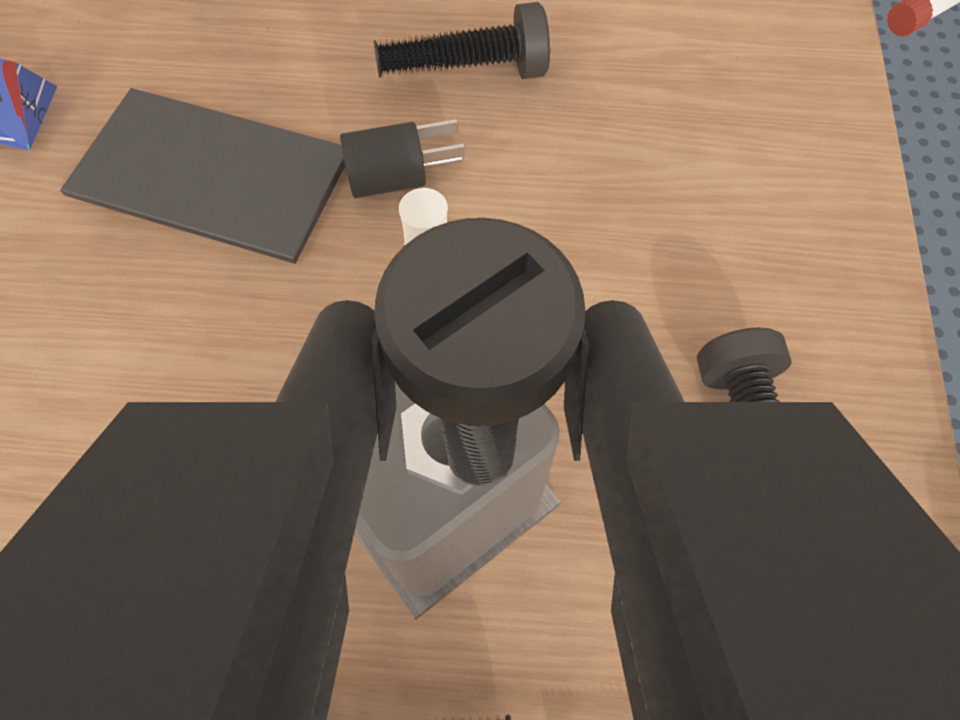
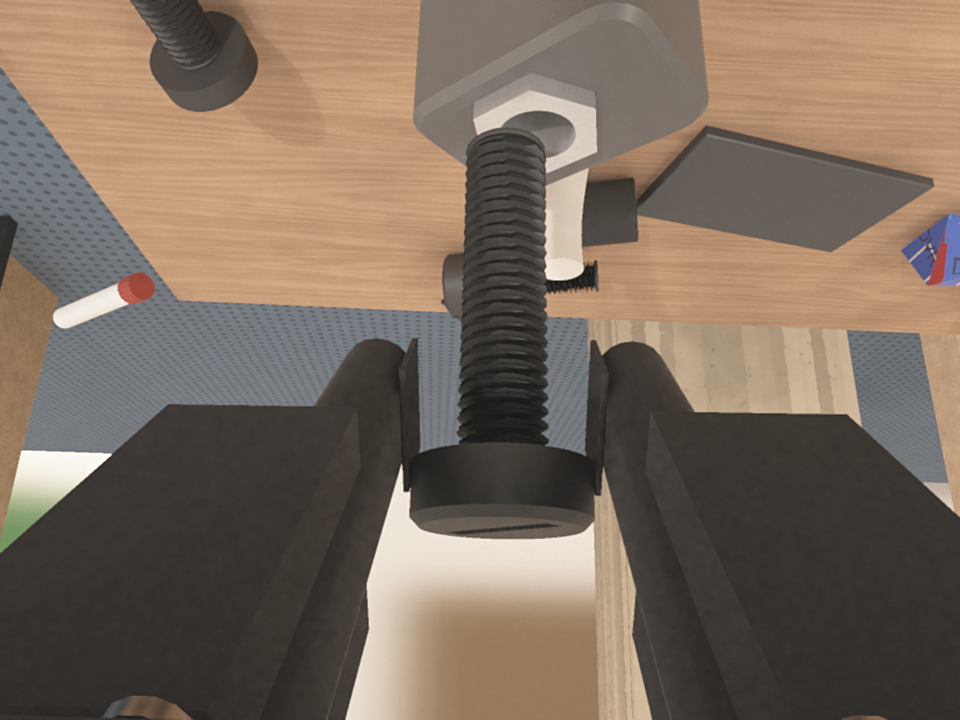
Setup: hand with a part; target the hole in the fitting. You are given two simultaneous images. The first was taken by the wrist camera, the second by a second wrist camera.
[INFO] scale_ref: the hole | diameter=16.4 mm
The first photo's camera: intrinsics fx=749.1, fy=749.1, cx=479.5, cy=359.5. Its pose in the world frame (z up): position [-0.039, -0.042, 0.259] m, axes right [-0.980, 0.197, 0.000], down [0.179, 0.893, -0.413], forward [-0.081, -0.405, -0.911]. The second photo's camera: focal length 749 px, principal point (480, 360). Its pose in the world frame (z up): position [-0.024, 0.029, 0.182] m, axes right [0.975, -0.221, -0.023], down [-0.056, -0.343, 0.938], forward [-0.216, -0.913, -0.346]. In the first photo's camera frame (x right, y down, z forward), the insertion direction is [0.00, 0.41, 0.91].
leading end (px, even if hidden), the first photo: (479, 454)
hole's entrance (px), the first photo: (453, 434)
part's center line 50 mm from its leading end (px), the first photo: (479, 366)
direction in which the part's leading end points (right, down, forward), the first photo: [0.00, 0.41, 0.91]
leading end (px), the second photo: (506, 150)
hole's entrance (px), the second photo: (536, 136)
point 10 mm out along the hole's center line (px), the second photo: (537, 176)
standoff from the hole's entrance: 10 mm
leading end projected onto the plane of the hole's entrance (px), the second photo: (506, 110)
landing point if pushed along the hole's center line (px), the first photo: (479, 465)
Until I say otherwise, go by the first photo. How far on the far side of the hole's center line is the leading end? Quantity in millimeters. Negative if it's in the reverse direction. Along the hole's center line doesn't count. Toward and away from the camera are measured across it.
-8
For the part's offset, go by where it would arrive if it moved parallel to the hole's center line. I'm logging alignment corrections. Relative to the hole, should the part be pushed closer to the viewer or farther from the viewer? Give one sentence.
It should be pushed farther from the viewer.
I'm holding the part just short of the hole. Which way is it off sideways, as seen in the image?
Right.
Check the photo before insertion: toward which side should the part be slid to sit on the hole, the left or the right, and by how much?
The left, 6 mm
